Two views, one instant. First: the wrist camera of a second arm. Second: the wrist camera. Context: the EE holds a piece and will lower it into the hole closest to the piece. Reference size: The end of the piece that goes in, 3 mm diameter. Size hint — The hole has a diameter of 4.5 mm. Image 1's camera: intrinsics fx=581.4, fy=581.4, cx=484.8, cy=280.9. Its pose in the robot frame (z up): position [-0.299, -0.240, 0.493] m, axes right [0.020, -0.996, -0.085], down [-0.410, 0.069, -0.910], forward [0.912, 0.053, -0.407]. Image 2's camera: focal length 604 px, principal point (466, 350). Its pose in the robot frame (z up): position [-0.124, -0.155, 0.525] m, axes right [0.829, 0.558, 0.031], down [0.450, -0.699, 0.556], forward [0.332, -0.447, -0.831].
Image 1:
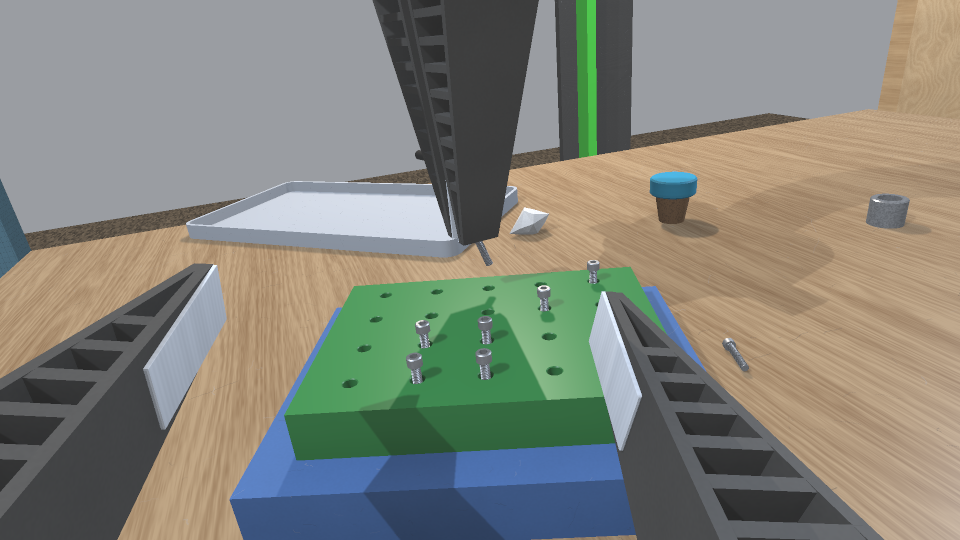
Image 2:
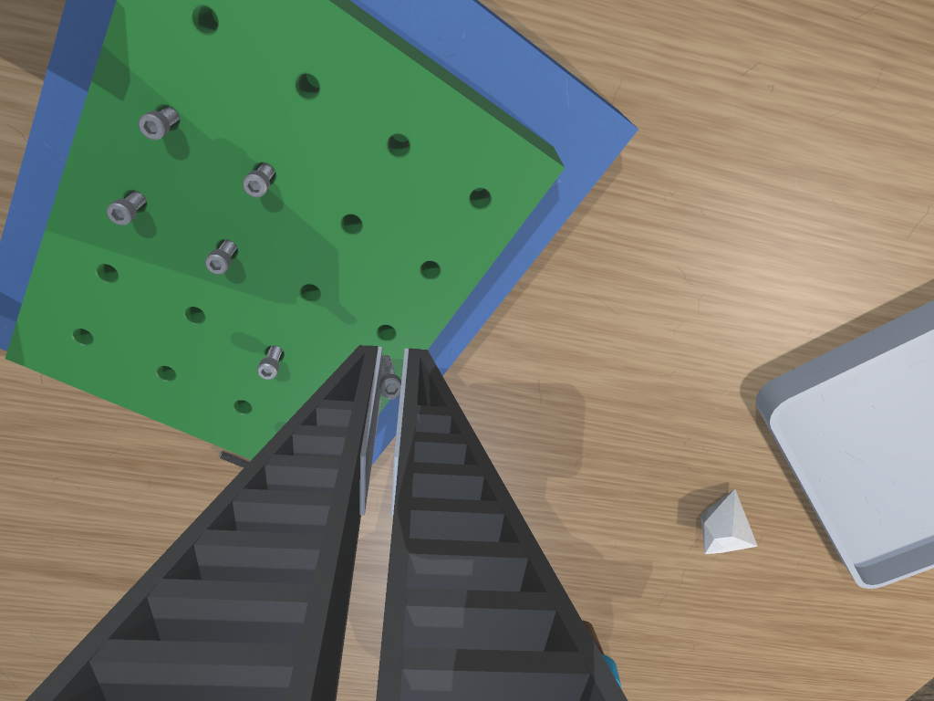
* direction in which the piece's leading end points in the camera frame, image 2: [-0.19, -0.28, 0.94]
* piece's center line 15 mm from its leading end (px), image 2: (390, 382)

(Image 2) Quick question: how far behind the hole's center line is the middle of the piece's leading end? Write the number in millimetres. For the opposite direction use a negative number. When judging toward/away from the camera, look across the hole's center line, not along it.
1.6

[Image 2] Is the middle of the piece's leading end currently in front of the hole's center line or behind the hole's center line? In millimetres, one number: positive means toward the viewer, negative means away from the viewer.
-1.6
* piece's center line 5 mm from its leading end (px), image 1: (484, 253)
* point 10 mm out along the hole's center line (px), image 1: (486, 264)
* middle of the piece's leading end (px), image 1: (489, 264)
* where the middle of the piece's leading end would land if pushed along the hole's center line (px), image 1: (491, 286)
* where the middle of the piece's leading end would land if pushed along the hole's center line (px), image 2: (388, 338)
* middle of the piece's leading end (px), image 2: (385, 360)

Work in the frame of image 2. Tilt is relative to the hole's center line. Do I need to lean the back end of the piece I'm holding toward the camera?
No.

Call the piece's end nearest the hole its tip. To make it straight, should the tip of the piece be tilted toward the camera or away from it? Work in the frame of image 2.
The tip should be tilted 18° toward the camera.
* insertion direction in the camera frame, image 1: [0.08, 0.91, 0.41]
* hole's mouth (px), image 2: (386, 333)

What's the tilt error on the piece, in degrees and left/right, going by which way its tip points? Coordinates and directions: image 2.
6° left
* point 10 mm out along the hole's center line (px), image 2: (382, 356)
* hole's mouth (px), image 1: (488, 288)
